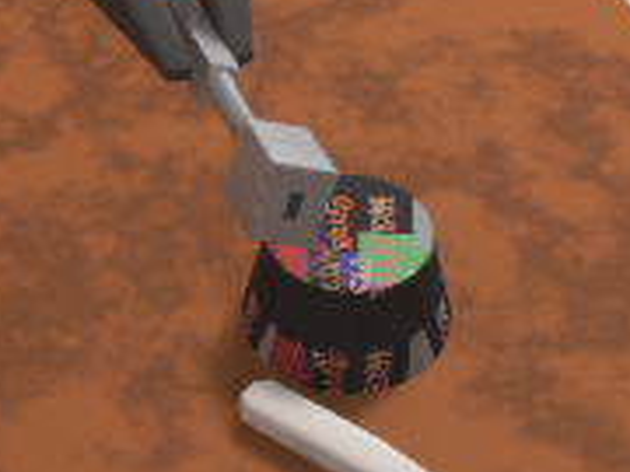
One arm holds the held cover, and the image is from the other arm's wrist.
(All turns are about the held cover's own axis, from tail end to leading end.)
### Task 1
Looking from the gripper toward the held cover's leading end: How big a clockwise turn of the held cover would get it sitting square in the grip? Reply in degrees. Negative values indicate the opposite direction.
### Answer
25
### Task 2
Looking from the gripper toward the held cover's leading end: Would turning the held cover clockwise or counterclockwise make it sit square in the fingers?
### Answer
clockwise
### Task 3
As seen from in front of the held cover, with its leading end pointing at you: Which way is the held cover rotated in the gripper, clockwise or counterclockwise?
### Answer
clockwise
